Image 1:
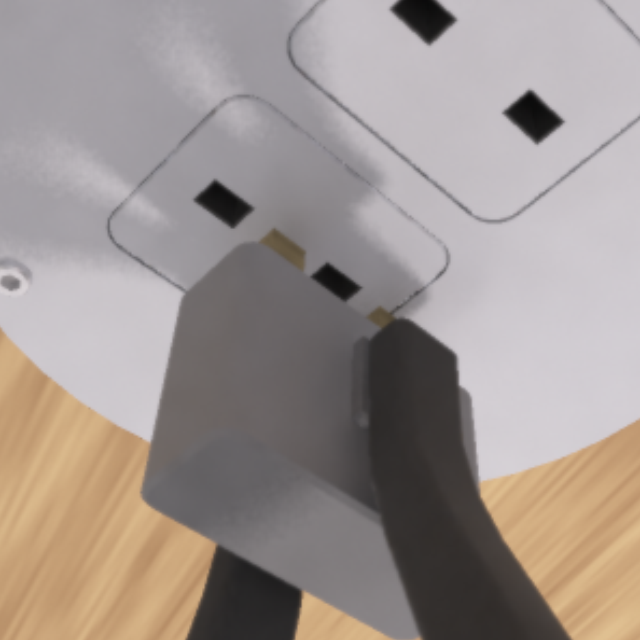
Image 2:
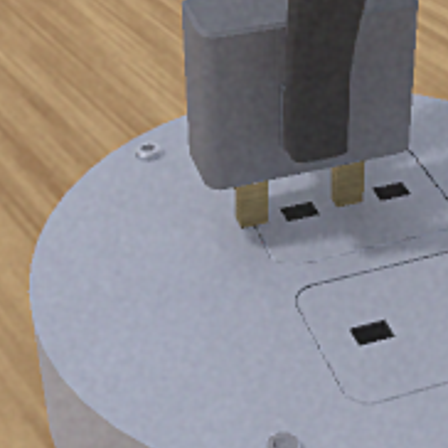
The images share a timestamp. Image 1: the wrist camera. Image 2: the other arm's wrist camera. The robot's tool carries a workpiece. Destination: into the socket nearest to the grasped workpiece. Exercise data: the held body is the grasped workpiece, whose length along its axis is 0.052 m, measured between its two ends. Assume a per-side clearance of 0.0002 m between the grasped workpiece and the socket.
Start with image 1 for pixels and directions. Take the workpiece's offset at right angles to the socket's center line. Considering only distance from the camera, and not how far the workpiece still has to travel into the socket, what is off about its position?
It is too far from the camera

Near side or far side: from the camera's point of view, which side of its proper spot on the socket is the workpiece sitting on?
Far side

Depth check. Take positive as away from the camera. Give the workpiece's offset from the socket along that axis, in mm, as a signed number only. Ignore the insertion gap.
+6.5

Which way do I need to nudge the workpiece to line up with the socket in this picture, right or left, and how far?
Left, 8.9 mm

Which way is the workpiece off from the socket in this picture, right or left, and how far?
Right, 8.9 mm
